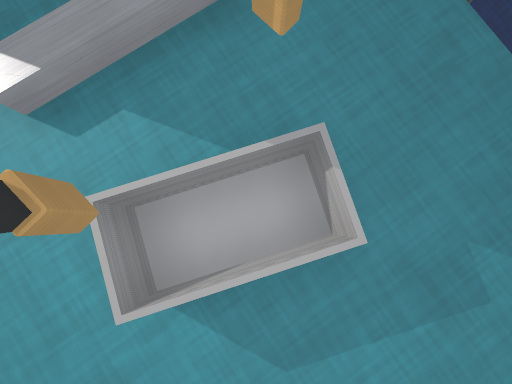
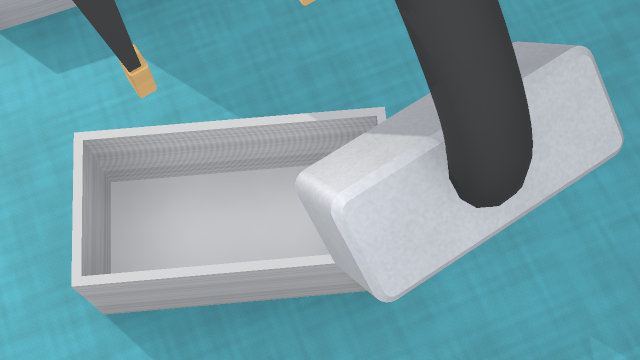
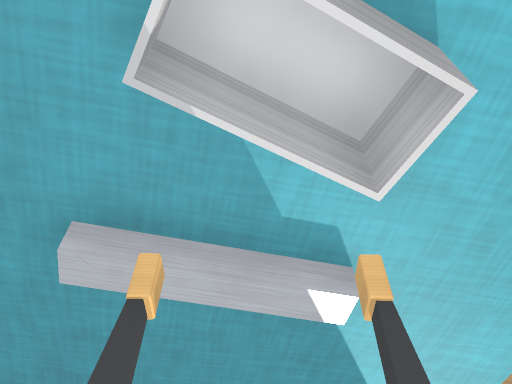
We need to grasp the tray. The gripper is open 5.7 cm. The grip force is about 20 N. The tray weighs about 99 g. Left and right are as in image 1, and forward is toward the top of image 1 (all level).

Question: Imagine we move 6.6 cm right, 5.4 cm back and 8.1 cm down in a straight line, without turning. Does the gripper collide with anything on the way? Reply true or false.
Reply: false
